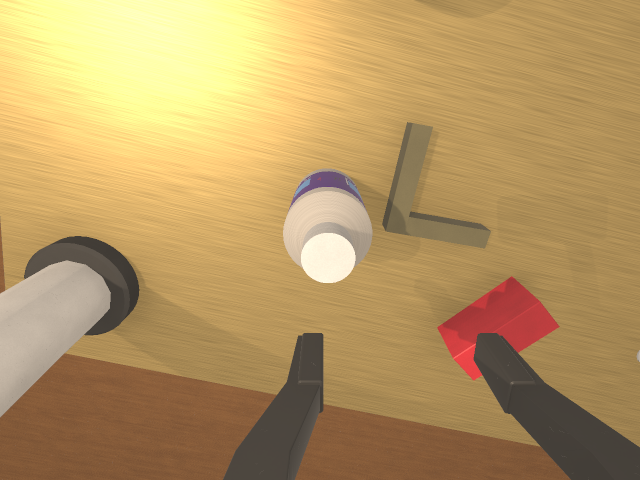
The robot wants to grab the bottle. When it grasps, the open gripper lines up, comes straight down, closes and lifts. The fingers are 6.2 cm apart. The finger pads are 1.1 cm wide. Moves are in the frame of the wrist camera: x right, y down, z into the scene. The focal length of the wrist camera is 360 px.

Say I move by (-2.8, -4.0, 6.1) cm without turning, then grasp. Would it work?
Yes.

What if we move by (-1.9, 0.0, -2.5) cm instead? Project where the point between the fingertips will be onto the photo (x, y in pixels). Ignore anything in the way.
(359, 368)

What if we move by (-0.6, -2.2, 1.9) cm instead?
(376, 286)

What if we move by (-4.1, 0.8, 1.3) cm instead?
(300, 355)

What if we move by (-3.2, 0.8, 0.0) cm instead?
(322, 366)

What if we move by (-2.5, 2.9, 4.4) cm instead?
(334, 376)

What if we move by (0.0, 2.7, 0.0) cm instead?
(399, 412)

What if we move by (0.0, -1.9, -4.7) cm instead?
(435, 327)

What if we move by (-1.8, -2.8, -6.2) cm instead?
(381, 305)
